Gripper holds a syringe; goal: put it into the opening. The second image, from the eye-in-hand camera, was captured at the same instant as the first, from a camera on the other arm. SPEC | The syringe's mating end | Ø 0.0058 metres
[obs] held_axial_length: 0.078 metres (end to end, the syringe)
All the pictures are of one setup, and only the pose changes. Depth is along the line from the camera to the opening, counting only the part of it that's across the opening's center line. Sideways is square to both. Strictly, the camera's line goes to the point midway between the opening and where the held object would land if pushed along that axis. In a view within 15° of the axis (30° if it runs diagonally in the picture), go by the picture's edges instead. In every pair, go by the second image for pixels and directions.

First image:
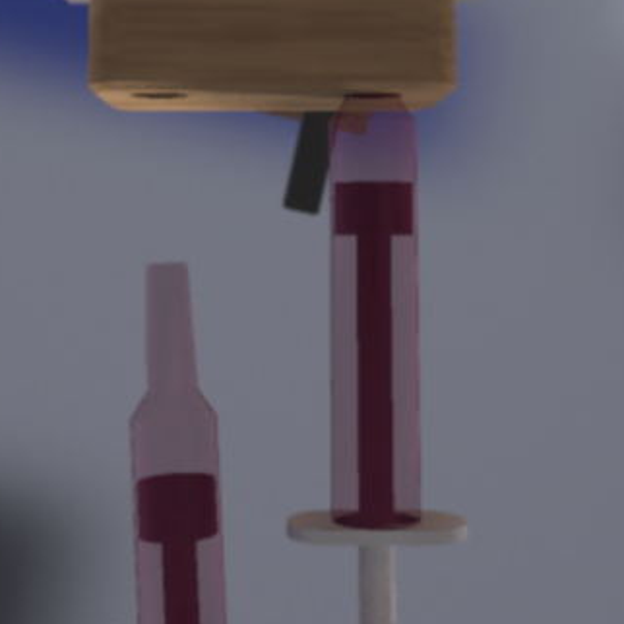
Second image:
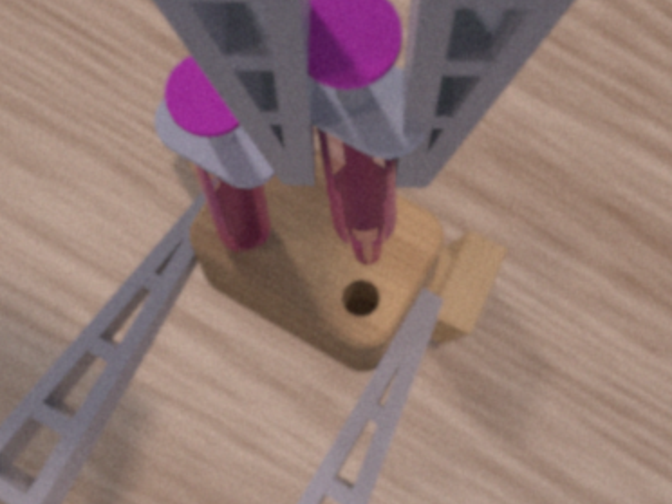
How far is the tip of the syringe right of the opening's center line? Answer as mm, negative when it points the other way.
0.9

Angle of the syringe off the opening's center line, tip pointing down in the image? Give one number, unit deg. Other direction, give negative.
1

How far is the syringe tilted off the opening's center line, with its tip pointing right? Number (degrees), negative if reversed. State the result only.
3

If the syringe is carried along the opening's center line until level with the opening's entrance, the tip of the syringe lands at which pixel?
(365, 281)

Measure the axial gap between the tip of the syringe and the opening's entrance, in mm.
19.1 mm

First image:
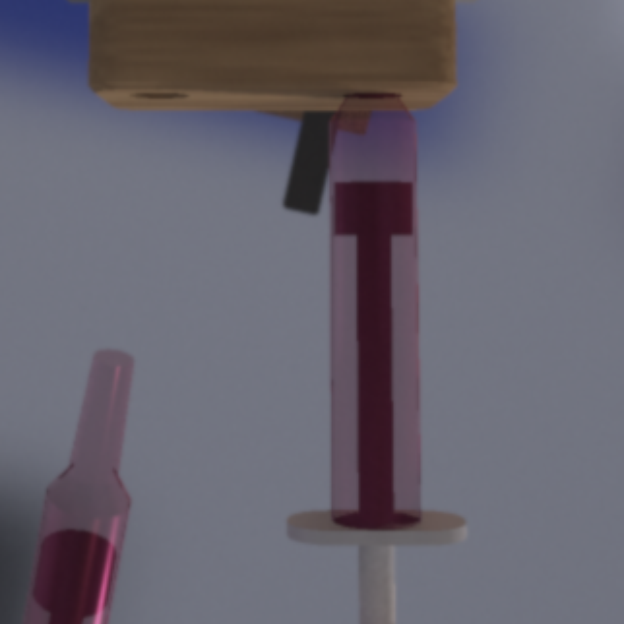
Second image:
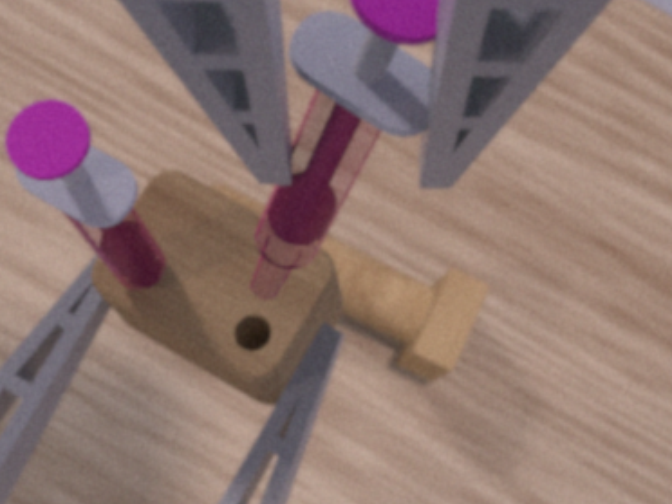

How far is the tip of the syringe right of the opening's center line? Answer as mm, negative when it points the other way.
5.3

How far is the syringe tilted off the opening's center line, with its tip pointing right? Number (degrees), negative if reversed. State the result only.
-20

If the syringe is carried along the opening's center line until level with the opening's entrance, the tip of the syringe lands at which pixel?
(284, 332)

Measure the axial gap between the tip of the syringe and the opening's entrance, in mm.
29.8 mm

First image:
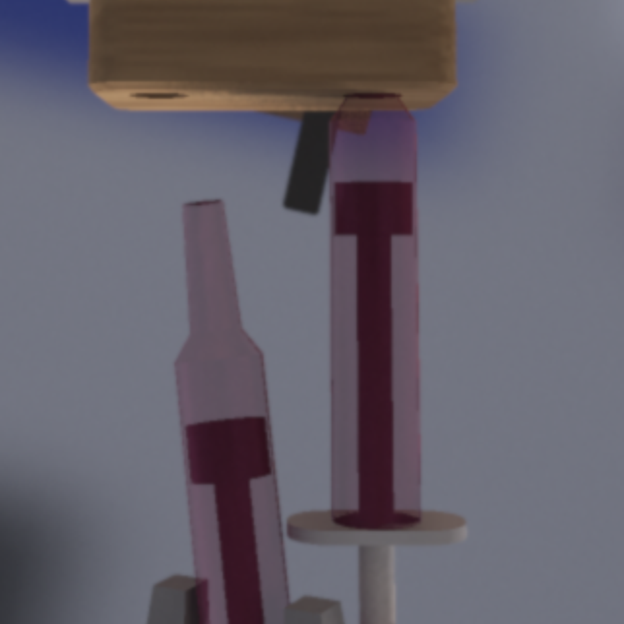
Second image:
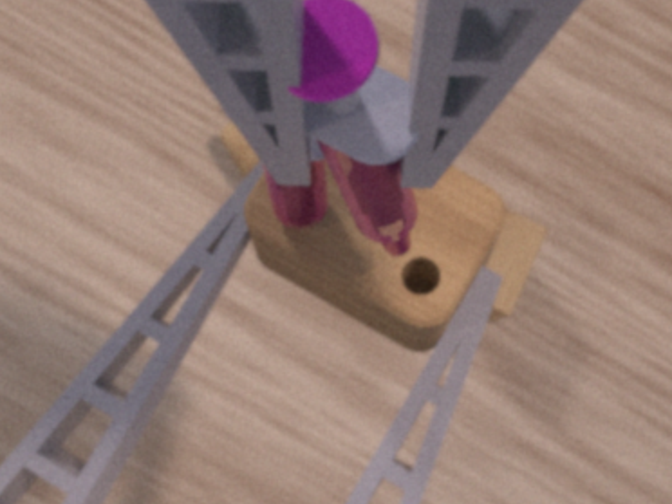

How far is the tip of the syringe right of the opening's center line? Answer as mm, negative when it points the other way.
-4.4

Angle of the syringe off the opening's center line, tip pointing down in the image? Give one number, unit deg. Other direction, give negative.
0

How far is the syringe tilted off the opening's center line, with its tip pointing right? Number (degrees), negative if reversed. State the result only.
7

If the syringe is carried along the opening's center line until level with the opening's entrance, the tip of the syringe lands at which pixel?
(395, 261)

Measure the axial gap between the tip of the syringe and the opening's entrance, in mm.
12.3 mm
